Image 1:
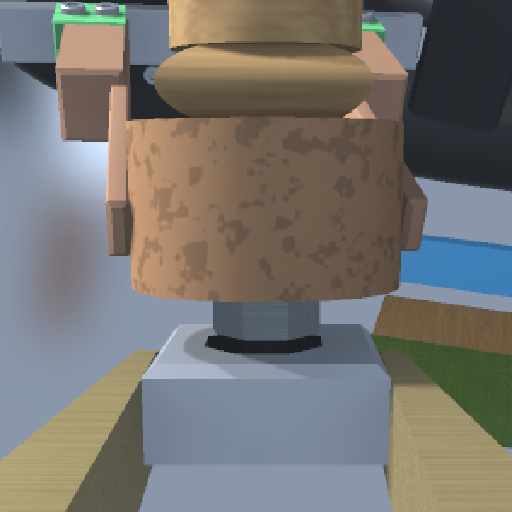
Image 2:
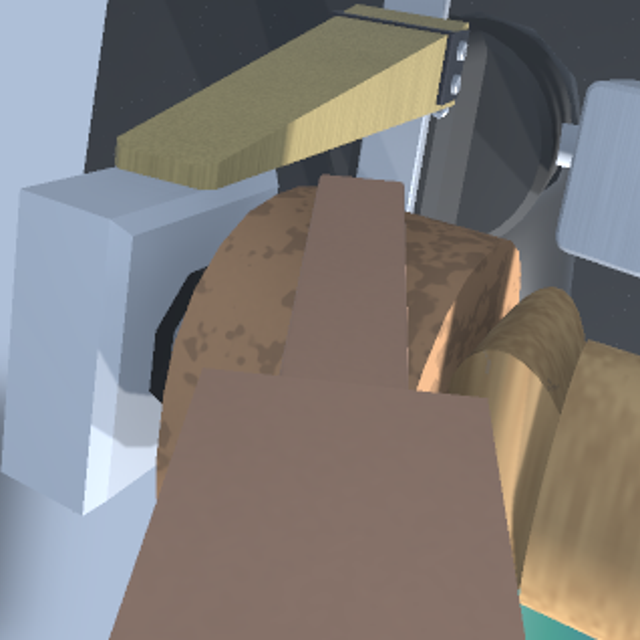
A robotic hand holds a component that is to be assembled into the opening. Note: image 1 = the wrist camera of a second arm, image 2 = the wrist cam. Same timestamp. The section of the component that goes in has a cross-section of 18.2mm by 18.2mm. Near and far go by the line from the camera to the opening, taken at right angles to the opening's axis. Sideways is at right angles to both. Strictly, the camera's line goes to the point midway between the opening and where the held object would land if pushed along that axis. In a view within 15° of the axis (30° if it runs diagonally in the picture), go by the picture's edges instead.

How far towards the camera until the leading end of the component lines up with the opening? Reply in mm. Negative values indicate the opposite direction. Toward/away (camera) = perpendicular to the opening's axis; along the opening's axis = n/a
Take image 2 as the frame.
-1
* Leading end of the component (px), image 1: (267, 330)
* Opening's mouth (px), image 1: (263, 341)
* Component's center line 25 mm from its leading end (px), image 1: (266, 185)
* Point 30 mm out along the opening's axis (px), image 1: (262, 167)
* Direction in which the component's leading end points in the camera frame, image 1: [0.00, 0.98, 0.20]
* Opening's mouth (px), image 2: (199, 335)
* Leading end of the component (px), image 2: (209, 337)
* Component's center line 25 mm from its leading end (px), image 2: (377, 402)
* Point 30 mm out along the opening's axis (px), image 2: (400, 414)
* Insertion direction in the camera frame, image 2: [-0.87, -0.23, 0.43]
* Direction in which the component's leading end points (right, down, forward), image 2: [-0.87, -0.23, 0.44]
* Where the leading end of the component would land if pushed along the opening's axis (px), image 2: (198, 332)
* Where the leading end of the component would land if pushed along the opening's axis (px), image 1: (267, 341)
